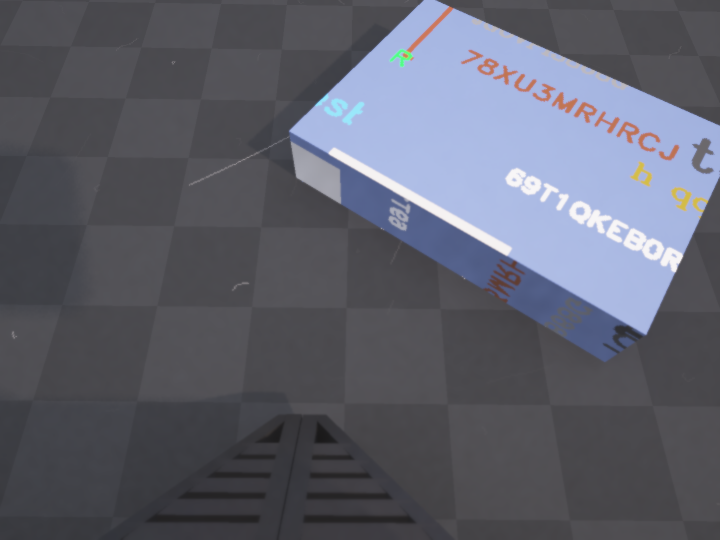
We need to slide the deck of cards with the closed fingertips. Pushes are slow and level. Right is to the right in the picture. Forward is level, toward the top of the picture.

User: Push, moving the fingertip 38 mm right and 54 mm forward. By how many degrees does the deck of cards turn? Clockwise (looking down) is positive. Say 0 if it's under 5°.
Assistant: 0

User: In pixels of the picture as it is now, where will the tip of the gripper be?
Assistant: (468, 207)

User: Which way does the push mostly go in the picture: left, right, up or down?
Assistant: up

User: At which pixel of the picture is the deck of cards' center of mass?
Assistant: (505, 157)

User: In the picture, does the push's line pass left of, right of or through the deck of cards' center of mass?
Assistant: Through it

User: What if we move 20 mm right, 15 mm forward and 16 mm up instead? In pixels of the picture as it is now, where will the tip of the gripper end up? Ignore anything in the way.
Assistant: (409, 332)

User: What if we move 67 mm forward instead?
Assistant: (316, 163)
